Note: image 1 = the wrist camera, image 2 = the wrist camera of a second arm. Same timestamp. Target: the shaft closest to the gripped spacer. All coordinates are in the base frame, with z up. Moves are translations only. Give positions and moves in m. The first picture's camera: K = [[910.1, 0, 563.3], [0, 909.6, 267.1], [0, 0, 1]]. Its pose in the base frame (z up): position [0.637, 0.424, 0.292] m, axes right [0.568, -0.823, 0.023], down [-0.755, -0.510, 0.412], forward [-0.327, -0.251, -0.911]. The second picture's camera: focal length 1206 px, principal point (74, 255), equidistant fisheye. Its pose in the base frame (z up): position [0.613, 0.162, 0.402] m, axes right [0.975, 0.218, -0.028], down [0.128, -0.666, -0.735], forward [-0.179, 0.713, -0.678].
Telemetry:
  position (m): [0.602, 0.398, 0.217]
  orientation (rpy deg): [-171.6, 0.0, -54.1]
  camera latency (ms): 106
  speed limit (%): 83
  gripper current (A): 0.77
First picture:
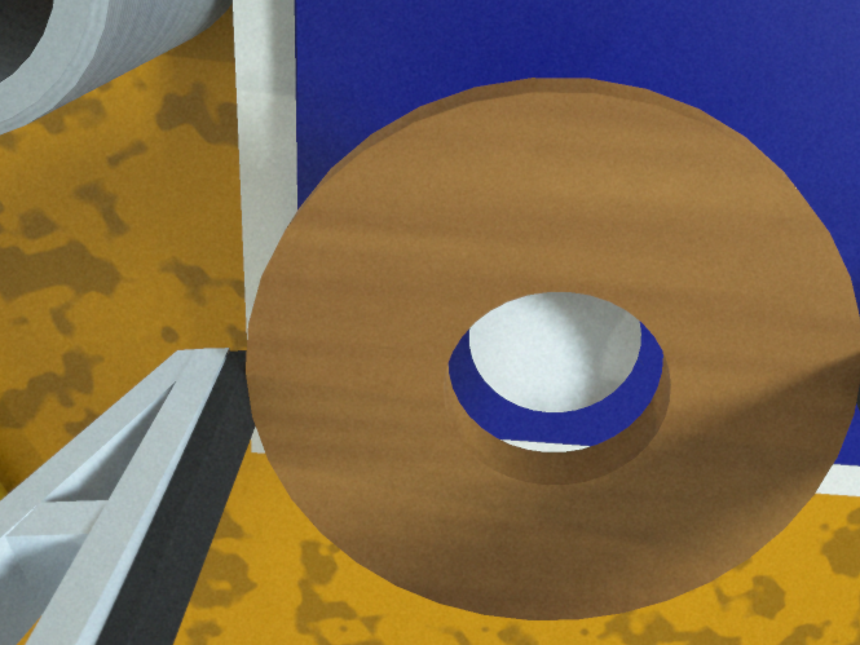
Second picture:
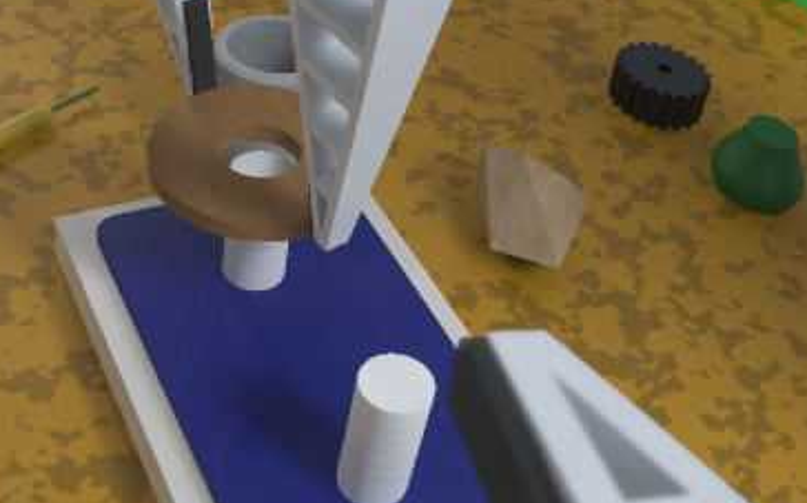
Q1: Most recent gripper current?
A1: 0.77 A
